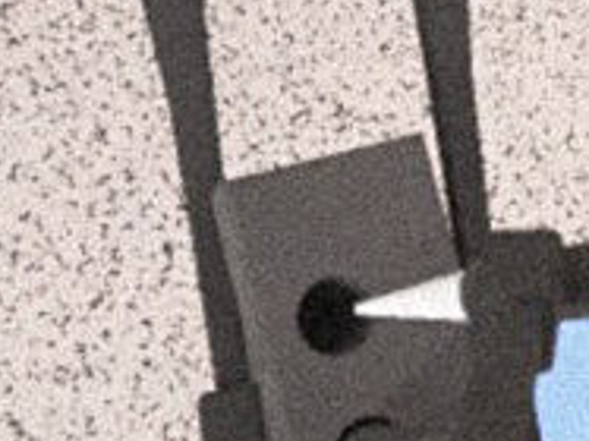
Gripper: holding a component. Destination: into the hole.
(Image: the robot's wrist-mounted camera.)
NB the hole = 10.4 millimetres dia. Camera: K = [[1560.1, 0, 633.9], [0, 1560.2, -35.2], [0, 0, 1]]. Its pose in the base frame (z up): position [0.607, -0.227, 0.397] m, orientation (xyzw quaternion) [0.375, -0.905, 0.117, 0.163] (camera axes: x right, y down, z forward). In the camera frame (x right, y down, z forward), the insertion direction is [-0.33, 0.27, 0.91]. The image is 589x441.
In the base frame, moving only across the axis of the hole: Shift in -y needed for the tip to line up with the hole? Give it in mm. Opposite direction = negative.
-2
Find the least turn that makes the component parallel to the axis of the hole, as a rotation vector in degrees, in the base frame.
[-13, 15, 4]
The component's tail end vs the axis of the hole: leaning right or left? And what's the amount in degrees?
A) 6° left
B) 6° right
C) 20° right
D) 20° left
C
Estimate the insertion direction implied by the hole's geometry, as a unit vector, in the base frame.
[-0.16, 0.09, -0.98]
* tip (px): (360, 308)
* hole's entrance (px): (336, 316)
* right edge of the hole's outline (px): (375, 316)
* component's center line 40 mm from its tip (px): (546, 285)
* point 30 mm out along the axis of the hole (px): (376, 299)
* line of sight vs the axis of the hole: 9°
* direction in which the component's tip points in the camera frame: [-0.64, 0.23, 0.74]
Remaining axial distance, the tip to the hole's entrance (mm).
Hard to tell from nearly end-on: about 0 to 16 mm. A side view would settle it.
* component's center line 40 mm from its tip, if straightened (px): (424, 282)
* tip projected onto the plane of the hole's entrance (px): (351, 312)
